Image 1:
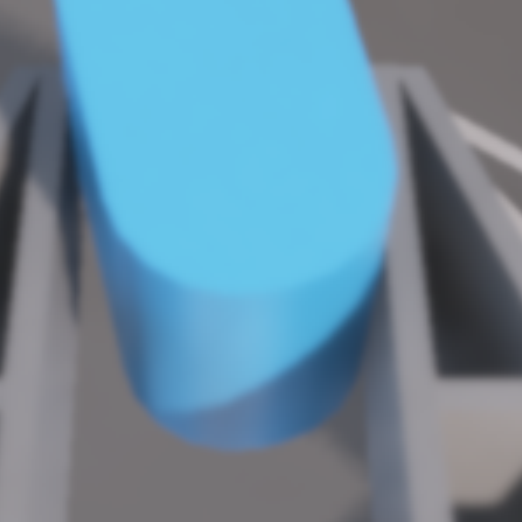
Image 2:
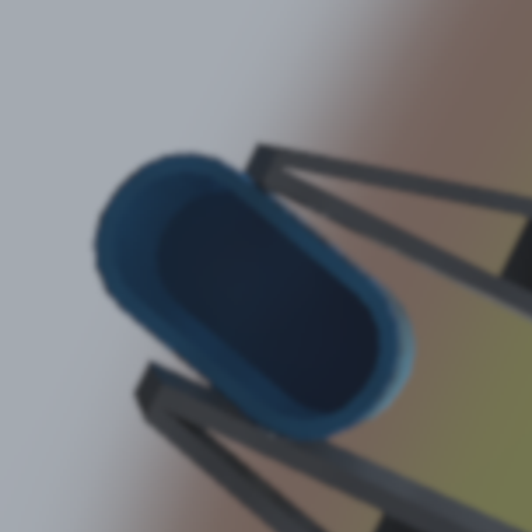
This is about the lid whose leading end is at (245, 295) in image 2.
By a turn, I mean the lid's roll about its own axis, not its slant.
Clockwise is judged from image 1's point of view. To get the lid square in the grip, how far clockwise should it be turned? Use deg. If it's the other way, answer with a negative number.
13.4
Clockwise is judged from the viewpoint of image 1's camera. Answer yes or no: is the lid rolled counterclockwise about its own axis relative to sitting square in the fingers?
yes
